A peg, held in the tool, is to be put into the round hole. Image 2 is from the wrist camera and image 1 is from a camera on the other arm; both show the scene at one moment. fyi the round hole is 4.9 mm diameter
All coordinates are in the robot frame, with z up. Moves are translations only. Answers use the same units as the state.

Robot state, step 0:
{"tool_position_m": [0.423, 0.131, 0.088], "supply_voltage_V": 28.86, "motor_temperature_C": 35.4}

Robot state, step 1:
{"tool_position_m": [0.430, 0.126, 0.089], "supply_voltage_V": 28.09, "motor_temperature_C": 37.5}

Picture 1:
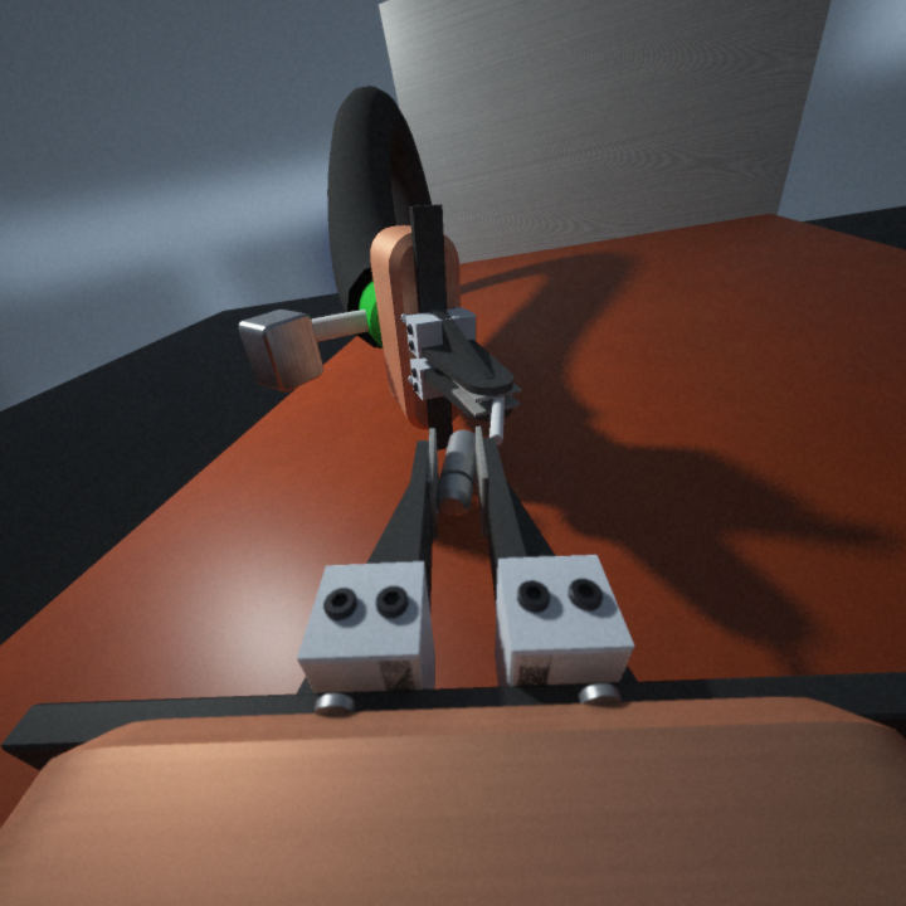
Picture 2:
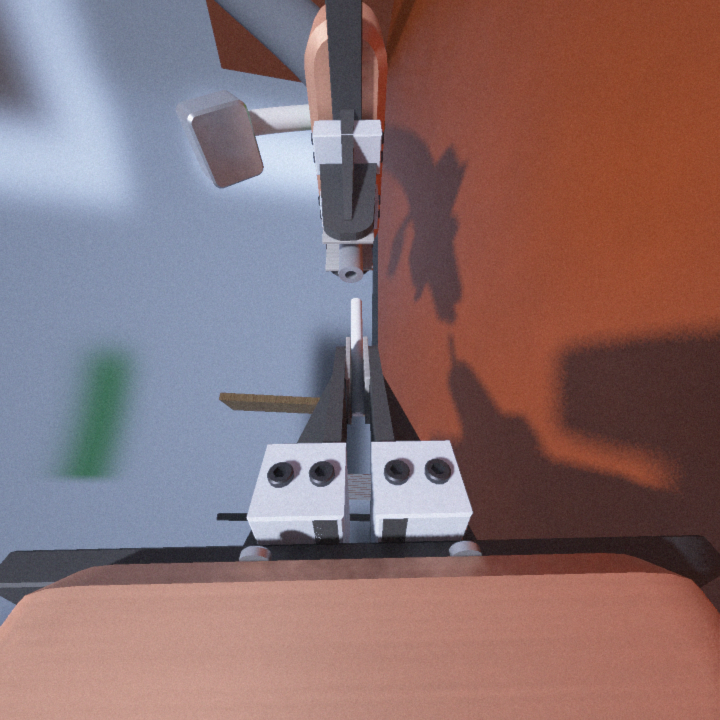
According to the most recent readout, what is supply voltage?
28.09 V
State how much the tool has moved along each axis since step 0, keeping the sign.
[0.007, -0.005, 0.001]
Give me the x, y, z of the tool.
[0.430, 0.126, 0.089]
